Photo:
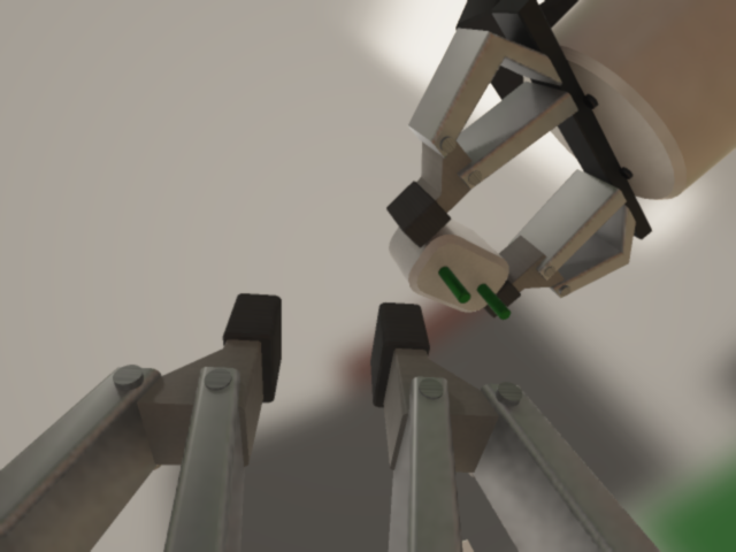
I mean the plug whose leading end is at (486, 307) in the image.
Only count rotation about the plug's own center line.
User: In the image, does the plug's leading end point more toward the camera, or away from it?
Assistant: Toward

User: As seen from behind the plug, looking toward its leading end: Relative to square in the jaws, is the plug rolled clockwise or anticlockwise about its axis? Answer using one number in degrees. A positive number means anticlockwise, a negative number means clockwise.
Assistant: -16

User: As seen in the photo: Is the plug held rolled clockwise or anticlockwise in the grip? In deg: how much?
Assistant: Anticlockwise, 16°
